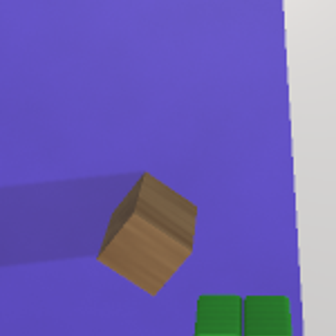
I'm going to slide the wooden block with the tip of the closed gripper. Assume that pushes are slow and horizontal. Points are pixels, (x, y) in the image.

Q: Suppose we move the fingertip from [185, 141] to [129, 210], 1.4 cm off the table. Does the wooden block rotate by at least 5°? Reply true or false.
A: true
